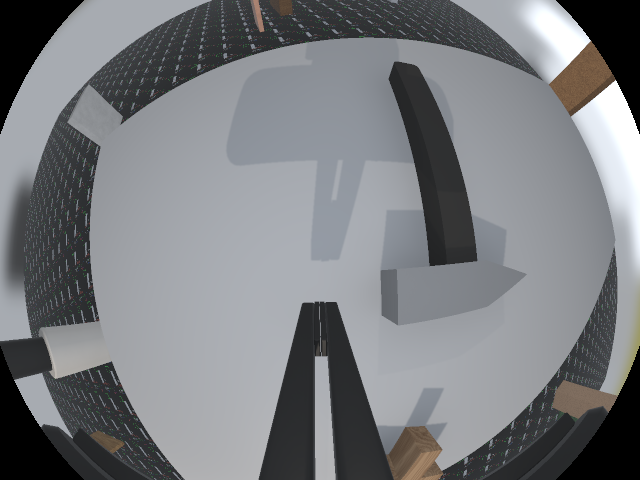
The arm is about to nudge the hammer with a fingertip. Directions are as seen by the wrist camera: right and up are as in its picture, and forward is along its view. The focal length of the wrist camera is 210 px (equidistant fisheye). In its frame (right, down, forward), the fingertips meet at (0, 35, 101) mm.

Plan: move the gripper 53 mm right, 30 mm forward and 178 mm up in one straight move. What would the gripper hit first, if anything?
Nothing
